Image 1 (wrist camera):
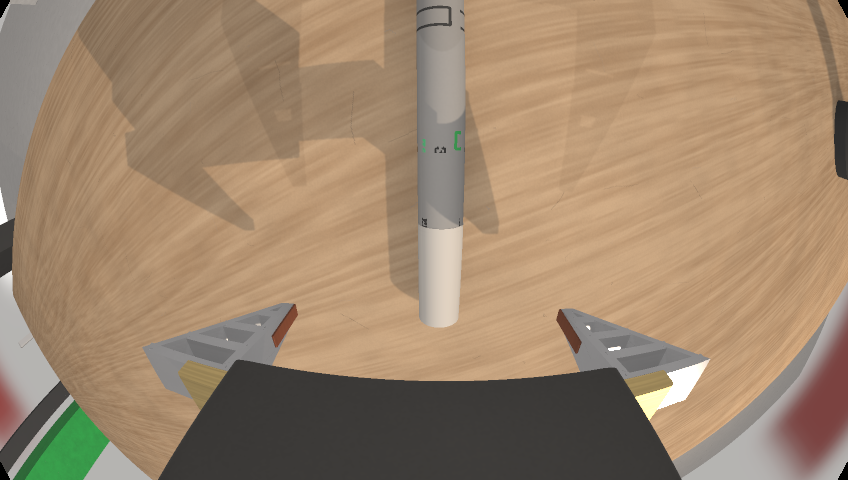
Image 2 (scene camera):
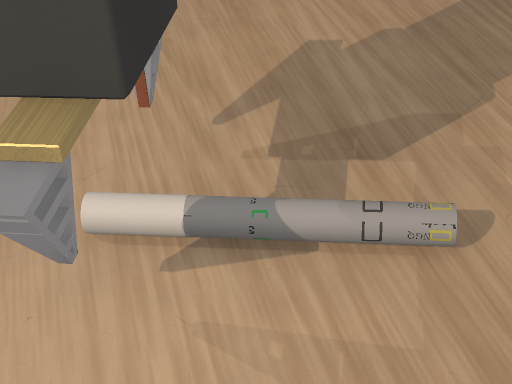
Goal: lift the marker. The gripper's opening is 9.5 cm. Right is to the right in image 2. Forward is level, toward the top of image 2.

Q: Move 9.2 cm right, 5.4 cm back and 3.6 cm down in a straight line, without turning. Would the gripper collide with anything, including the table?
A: Yes
